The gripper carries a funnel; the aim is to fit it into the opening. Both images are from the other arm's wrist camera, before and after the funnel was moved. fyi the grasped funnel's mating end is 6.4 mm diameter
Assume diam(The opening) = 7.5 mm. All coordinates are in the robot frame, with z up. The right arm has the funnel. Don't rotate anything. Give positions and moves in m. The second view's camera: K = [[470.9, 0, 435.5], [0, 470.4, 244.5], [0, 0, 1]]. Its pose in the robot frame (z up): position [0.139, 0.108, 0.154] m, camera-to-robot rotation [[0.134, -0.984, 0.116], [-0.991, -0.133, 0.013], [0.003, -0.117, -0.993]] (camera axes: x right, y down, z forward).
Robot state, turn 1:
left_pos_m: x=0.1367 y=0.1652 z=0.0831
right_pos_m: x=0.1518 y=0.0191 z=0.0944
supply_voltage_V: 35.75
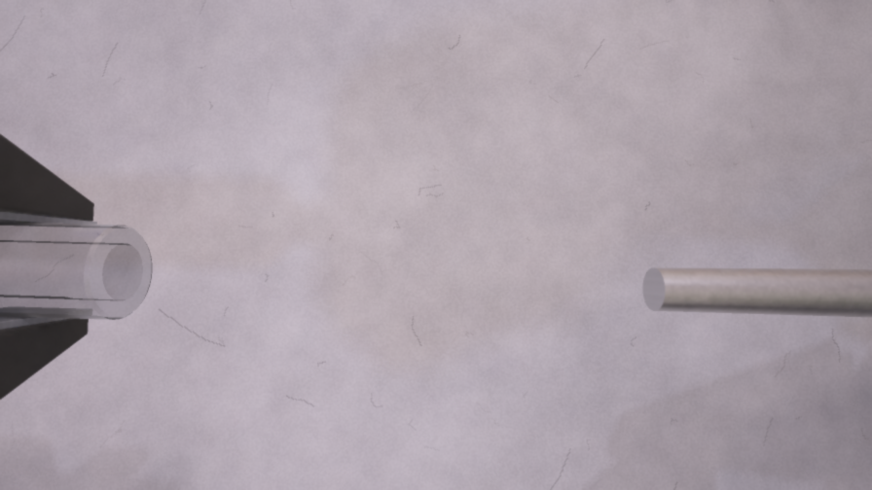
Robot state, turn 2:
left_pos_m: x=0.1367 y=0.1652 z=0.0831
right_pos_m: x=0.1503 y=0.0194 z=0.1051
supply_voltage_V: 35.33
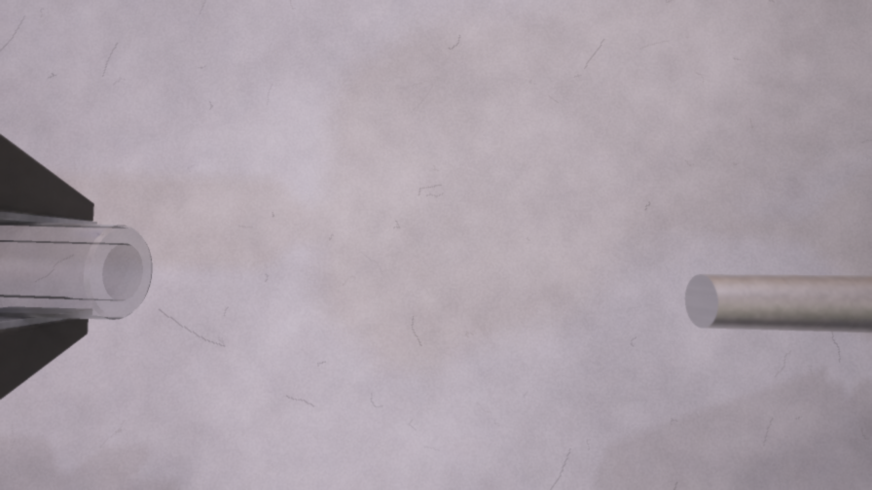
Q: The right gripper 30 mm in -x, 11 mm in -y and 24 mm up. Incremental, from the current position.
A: x=-0.0300 y=-0.0110 z=0.0240
